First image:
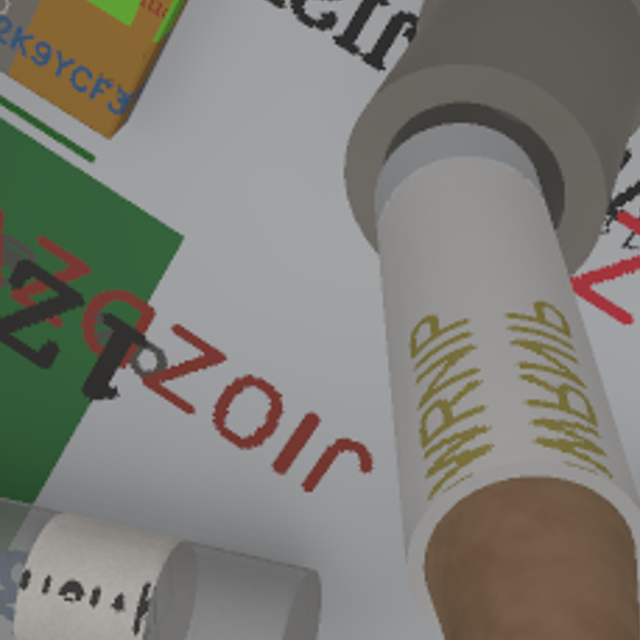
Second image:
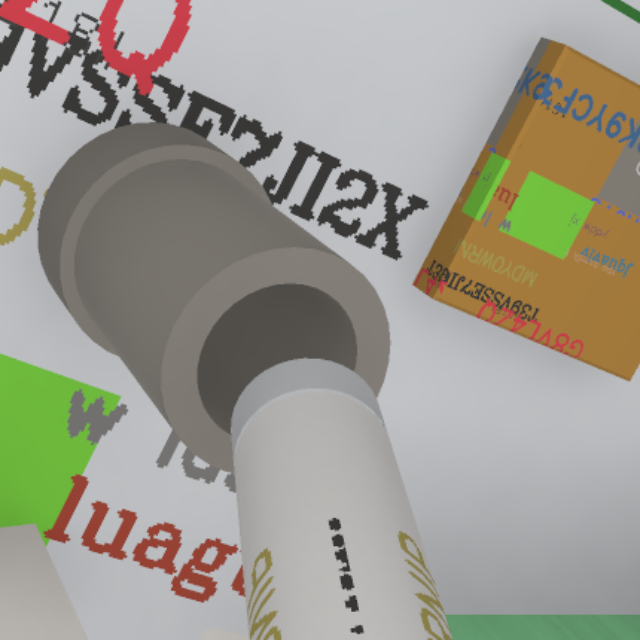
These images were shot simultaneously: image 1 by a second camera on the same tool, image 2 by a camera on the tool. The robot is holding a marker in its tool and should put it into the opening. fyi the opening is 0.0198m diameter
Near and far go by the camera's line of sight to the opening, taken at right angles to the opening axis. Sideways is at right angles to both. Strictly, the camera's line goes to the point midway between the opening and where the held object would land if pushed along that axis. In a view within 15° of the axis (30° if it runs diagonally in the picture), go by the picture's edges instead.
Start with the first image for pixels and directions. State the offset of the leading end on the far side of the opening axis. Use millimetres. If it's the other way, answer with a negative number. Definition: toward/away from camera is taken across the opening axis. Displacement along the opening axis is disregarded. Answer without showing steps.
-3.3

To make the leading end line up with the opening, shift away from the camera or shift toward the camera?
Away

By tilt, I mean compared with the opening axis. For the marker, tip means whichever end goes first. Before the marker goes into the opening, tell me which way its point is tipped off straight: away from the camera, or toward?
Away

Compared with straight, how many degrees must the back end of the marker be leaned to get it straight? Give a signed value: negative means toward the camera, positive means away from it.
+8°

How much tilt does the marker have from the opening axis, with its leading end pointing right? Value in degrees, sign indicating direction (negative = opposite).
-16

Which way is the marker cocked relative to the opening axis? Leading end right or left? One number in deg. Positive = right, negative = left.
-16
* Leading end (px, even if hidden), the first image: [456, 194]
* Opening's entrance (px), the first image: [471, 188]
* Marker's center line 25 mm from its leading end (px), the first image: [483, 328]
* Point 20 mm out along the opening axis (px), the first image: [426, 281]
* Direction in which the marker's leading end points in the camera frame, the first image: [0.00, -0.36, 0.93]
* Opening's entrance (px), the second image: [278, 364]
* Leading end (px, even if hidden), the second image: [305, 422]
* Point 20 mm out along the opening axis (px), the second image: [353, 440]
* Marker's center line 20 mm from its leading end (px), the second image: [324, 517]
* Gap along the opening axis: 8.3 mm
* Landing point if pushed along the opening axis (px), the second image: [276, 392]
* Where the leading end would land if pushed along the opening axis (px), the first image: [474, 158]

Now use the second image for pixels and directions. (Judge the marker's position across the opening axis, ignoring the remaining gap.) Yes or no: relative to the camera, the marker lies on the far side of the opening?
Yes

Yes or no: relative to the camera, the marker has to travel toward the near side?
Yes
